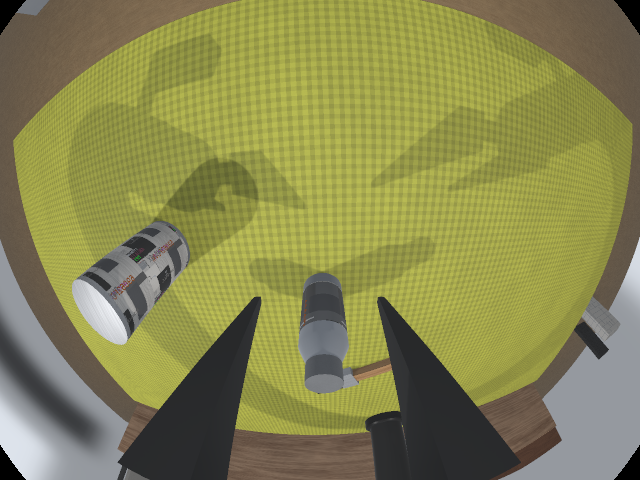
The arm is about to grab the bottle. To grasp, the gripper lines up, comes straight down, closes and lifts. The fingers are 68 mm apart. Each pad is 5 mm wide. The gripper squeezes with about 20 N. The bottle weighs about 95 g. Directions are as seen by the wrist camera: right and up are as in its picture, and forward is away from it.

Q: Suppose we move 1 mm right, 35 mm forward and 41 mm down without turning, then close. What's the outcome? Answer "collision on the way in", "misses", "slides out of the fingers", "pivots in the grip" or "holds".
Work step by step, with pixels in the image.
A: Open fingertips: (275, 339) and (365, 338)
Their height above the table: 87 mm
Way in: clear.
The fingers overlap it by 31 mm from their tips.
They meet a corner or a slope.
That's too steep for friction to hold.
Answer: slides out of the fingers

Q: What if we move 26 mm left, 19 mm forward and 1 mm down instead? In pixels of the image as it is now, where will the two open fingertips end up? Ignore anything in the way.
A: (231, 291) and (330, 293)

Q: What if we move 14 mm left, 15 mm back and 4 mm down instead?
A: (230, 311) and (357, 314)
